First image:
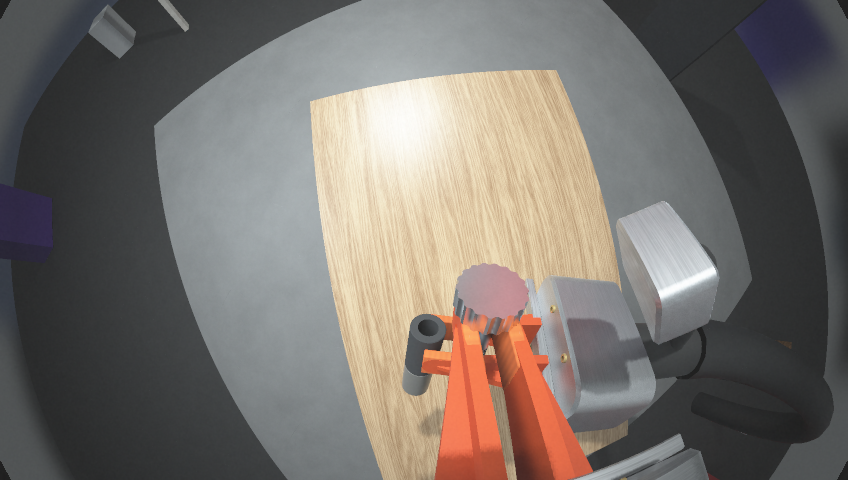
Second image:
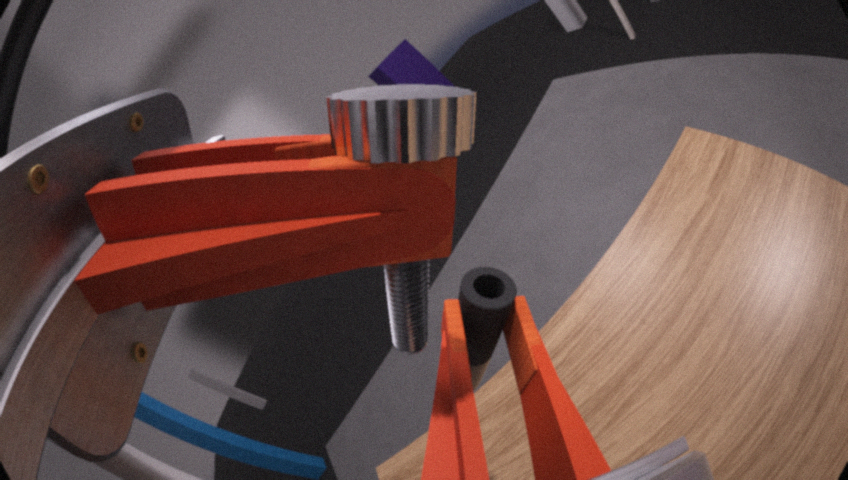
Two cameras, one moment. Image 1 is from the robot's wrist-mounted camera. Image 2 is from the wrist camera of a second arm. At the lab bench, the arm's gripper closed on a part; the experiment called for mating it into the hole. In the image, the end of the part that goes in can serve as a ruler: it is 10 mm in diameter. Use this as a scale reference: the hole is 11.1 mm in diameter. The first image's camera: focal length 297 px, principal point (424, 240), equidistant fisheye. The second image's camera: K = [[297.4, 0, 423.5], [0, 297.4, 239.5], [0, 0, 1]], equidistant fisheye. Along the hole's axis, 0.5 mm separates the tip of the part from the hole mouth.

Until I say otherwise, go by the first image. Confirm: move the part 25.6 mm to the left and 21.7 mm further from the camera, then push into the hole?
No. Swing the part's rear end 4° to the right and 2° further from the camera, pivoting on its leading end. Then make that move, and slide it straight in.
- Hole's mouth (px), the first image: (428, 327)
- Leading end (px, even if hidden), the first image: (465, 376)
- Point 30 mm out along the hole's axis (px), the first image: (436, 289)
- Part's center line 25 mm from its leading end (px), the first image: (473, 350)
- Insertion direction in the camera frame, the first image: [-0.12, 0.78, 0.61]
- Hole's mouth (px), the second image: (489, 286)
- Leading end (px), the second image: (410, 340)
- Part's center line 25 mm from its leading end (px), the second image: (407, 274)
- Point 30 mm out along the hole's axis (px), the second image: (507, 211)
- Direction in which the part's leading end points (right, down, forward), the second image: [0.00, 0.82, 0.57]
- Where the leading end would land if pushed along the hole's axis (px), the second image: (410, 341)
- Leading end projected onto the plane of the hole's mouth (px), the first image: (464, 377)

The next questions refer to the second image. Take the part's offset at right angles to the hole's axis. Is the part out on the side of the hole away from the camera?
No

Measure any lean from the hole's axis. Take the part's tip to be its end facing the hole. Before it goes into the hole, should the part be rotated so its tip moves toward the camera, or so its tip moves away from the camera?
It should be rotated so its tip moves away from the camera.

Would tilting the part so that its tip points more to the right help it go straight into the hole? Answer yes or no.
no

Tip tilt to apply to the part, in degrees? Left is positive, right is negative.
+2°
